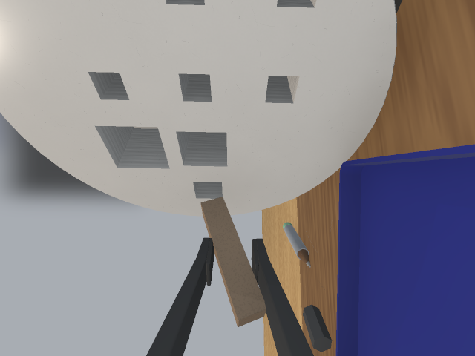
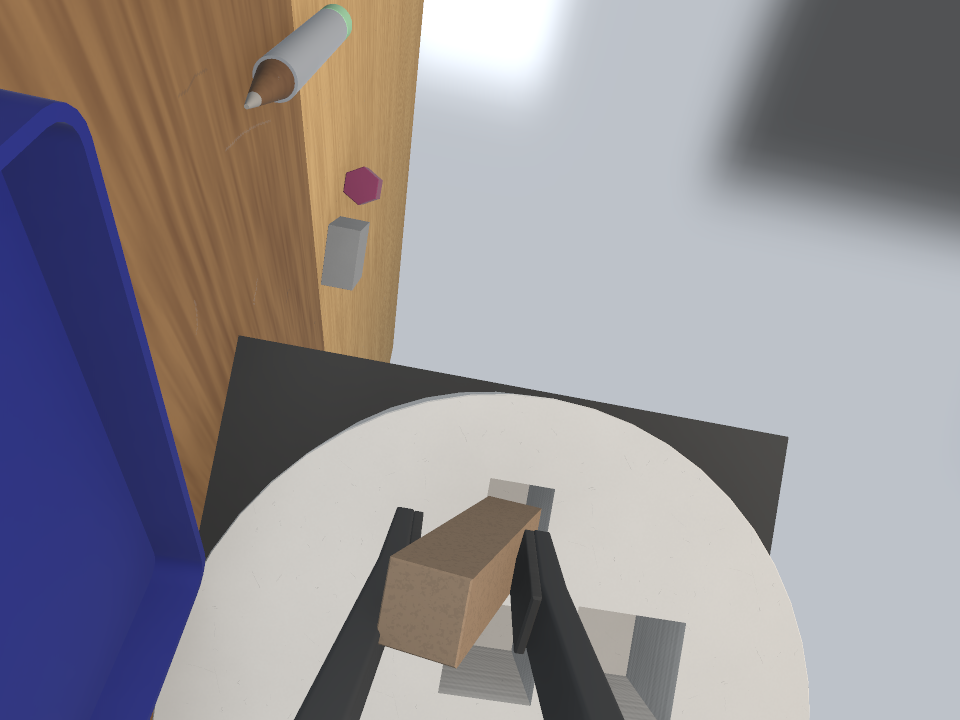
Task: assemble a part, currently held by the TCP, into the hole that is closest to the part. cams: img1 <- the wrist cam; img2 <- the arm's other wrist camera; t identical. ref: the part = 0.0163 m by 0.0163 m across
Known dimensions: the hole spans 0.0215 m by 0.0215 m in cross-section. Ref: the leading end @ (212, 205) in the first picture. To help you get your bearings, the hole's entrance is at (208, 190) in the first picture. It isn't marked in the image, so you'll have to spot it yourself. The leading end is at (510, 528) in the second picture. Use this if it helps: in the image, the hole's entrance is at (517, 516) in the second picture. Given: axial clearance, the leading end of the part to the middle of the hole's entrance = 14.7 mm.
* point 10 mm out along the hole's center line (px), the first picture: (207, 201)
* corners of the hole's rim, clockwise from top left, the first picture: (192, 181), (221, 182), (222, 198), (196, 198)
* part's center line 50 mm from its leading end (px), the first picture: (234, 269)
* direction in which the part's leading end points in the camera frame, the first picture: [-0.34, -0.71, 0.62]
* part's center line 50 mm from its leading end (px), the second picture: (464, 572)
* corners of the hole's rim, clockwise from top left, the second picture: (490, 477), (555, 489), (543, 555), (478, 544)
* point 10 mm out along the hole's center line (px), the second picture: (522, 523)
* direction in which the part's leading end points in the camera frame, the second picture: [0.25, 0.06, 0.97]
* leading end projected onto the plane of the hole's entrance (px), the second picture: (503, 518)
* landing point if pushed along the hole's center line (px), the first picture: (213, 189)
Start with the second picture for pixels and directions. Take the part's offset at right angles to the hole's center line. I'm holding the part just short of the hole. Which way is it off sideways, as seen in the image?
Left.
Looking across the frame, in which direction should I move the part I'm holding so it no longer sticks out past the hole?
To the right.
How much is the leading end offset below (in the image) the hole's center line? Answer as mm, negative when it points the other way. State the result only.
0
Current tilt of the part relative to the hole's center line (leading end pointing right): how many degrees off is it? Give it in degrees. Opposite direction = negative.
20
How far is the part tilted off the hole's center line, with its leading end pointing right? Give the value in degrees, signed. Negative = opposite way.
20
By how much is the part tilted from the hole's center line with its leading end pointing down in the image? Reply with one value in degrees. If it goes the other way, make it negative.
1
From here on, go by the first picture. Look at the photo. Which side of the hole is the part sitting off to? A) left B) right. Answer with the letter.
B
